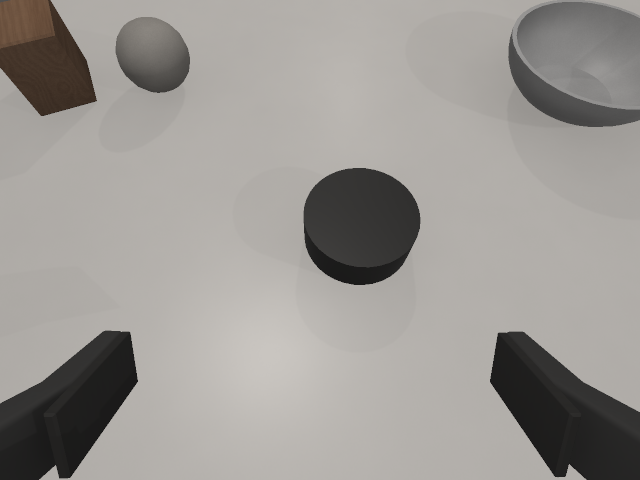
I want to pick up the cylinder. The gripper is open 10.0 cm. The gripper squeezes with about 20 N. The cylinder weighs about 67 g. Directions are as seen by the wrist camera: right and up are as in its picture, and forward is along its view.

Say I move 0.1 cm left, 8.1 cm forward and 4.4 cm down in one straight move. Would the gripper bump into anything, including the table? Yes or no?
Yes

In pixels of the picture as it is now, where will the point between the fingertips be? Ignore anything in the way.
(314, 393)

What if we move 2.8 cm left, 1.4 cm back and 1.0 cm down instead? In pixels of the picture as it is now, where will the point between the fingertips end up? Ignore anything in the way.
(196, 415)

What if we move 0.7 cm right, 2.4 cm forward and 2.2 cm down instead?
(336, 398)

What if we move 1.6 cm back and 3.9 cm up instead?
(314, 214)

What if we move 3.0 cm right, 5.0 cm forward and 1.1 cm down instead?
(390, 346)
